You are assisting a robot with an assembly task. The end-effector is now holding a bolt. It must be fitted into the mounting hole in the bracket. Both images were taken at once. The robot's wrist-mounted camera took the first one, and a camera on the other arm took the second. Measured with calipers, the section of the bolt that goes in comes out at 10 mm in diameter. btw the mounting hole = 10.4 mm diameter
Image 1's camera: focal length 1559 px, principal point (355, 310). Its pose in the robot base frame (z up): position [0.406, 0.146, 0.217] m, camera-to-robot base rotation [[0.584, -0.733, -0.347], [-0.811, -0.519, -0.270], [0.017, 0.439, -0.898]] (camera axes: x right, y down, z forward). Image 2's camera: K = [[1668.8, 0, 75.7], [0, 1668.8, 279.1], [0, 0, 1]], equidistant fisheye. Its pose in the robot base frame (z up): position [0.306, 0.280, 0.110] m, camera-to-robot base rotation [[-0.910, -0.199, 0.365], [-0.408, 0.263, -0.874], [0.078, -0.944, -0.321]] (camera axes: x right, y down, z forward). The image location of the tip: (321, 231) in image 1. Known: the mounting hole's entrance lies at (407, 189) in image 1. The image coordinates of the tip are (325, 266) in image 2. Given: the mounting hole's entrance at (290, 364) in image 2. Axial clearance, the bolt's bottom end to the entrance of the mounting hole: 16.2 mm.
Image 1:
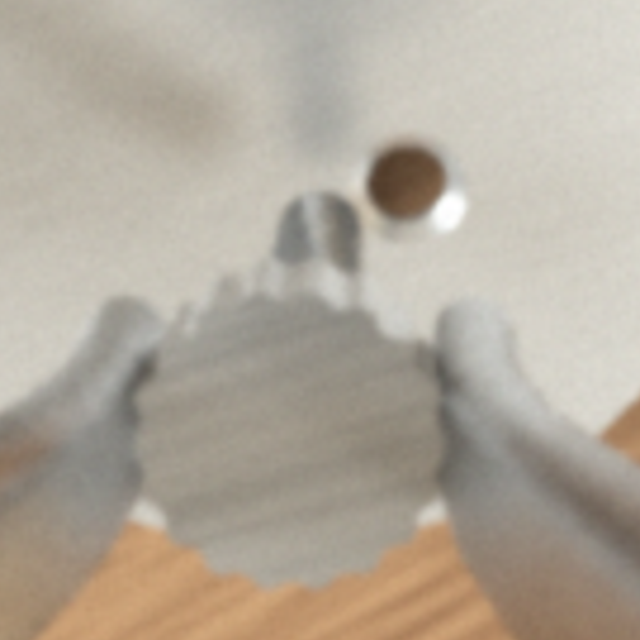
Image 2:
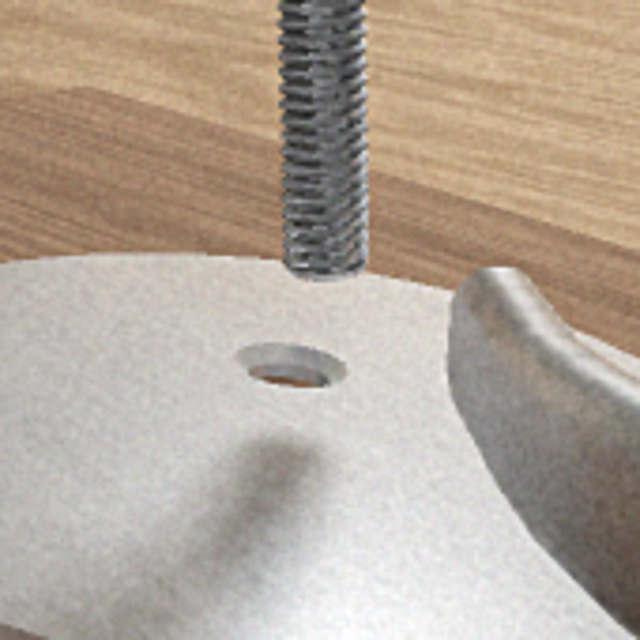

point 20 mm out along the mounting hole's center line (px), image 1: (416, 256)
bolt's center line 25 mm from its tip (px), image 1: (311, 296)
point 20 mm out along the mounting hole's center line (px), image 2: (310, 206)
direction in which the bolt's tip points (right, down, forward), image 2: [0.06, 0.92, 0.38]
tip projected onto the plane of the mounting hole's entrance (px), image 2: (307, 399)
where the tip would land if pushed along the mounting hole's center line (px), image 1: (321, 179)
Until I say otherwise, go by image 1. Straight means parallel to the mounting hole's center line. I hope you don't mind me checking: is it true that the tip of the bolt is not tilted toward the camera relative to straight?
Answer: Yes
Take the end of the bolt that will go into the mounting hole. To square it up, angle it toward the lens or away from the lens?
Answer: Toward the lens
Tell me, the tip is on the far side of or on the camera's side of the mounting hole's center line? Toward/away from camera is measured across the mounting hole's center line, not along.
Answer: camera's side
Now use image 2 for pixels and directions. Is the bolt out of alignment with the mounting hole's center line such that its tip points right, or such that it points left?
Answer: right
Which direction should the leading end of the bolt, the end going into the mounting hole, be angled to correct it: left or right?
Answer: left
